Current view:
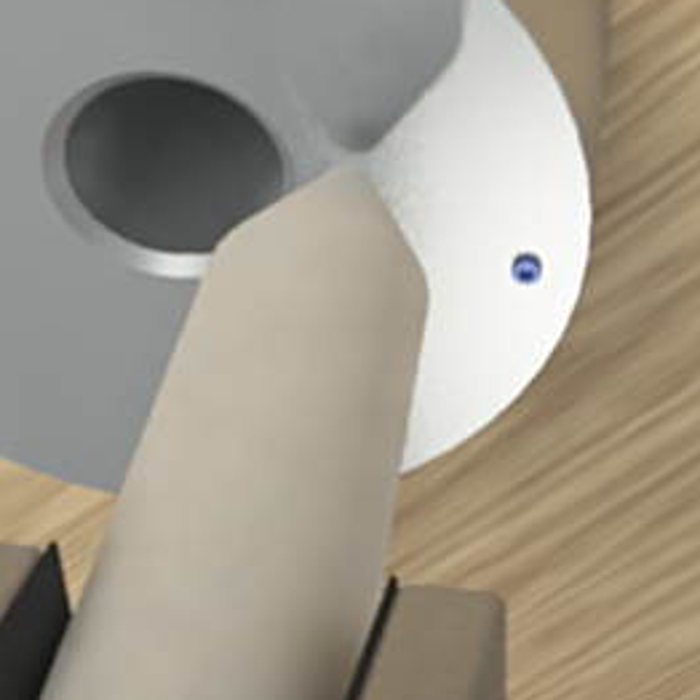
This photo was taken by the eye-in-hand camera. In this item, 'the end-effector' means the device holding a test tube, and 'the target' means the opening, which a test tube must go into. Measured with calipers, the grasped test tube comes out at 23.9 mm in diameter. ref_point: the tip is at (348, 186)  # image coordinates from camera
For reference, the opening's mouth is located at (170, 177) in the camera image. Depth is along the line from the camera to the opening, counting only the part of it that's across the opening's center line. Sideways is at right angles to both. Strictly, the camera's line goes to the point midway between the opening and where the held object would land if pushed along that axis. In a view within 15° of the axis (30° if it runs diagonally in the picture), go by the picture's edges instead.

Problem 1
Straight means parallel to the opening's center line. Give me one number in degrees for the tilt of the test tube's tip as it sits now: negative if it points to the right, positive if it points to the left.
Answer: +2°
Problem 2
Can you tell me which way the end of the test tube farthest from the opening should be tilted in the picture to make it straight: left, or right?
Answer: Left
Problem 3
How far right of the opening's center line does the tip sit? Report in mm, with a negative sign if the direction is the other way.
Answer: 19.5
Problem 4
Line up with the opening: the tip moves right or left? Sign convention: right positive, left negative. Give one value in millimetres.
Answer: -19.5
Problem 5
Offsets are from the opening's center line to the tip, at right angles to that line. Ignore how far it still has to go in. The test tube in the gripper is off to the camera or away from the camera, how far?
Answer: To the camera, 12.0 mm.
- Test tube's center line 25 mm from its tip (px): (313, 314)
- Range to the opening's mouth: 21.3 cm
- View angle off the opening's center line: 36°
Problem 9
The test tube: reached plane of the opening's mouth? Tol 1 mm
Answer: No
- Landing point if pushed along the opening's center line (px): (357, 162)
